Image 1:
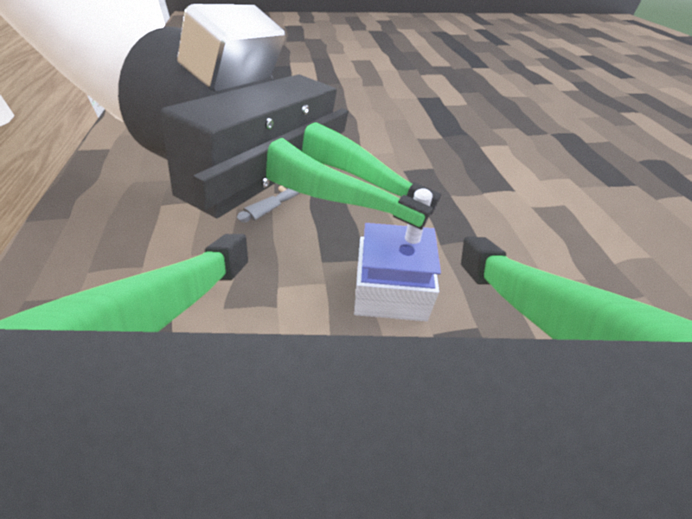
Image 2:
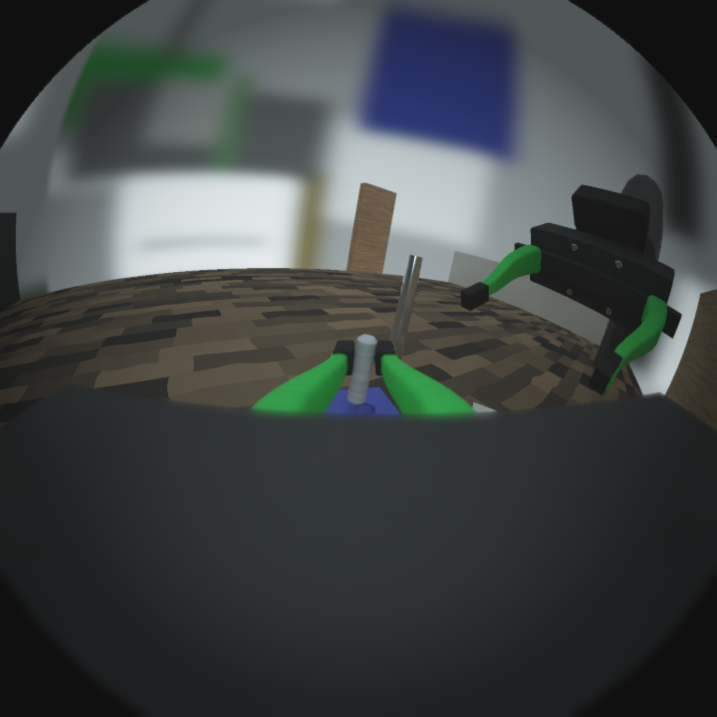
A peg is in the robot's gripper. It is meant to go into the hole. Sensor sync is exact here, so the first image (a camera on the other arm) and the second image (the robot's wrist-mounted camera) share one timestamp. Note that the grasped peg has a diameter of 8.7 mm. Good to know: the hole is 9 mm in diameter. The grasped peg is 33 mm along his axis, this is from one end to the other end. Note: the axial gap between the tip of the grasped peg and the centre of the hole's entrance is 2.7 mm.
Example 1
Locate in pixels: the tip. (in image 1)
[412, 240]
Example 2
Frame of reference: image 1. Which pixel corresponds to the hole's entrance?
[407, 249]
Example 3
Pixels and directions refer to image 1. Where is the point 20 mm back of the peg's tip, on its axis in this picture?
[419, 213]
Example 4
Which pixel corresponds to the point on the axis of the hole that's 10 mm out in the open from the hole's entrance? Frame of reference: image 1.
[410, 236]
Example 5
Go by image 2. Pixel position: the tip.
[355, 401]
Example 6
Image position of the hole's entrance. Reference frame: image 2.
[366, 408]
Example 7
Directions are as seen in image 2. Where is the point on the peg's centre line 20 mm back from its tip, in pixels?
[362, 364]
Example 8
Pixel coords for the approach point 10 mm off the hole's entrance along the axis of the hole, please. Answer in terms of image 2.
[370, 391]
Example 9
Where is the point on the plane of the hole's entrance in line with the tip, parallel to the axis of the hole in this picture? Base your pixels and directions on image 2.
[355, 406]
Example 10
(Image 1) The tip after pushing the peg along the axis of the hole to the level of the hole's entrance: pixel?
[411, 243]
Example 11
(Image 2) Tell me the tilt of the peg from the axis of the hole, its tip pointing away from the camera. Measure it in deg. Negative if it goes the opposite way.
0
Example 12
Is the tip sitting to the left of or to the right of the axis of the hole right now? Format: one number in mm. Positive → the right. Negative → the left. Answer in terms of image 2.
-6
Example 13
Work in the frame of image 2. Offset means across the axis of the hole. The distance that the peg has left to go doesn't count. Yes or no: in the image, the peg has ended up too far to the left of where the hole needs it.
Yes
